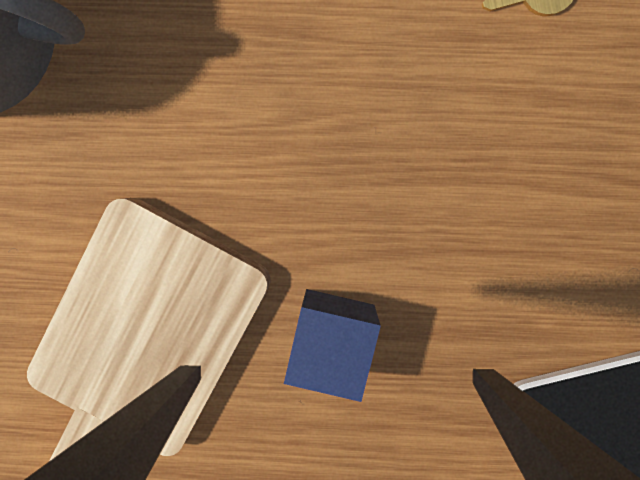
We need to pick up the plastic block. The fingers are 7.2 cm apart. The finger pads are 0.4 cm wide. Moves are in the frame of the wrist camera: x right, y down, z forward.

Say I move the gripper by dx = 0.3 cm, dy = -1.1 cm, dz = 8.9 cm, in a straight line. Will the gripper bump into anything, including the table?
No

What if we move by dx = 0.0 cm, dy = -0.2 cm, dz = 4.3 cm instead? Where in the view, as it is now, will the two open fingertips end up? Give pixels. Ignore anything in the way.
(228, 335) and (436, 337)

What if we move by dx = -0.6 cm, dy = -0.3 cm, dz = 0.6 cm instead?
(184, 354) and (443, 357)

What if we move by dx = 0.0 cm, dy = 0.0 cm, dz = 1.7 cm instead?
(213, 357) and (455, 360)

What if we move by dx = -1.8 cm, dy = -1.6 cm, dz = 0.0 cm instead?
(133, 313) and (403, 315)
